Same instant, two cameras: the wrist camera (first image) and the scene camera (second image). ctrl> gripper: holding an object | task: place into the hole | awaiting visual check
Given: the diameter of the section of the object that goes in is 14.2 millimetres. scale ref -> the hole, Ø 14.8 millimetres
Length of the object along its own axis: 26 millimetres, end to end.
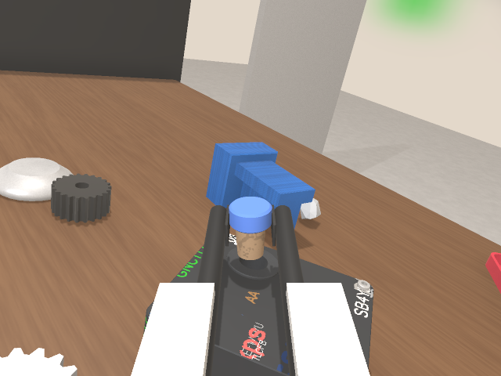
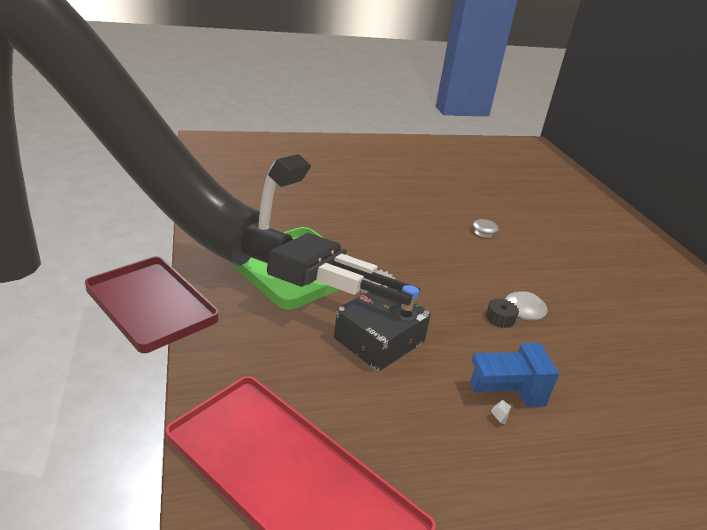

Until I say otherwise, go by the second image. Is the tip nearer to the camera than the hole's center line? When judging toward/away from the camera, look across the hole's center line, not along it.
no
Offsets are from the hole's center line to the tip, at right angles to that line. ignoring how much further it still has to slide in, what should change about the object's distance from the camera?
make it closer
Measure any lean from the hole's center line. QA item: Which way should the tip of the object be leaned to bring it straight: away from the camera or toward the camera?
The tip should be leaned 12° away from the camera.
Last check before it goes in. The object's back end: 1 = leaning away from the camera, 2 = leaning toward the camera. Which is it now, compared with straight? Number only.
1
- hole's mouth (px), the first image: (253, 260)
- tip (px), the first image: (250, 252)
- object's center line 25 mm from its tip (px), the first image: (250, 207)
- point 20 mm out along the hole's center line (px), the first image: (262, 226)
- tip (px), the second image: (406, 308)
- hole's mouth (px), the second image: (406, 313)
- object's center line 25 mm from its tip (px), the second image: (411, 289)
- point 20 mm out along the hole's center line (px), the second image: (408, 300)
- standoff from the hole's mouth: 5.4 mm
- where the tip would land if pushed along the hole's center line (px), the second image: (405, 311)
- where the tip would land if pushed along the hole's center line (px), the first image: (248, 261)
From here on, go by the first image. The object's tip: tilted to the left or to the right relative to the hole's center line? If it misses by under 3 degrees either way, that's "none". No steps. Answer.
right
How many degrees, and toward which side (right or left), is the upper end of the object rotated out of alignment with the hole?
11° to the left
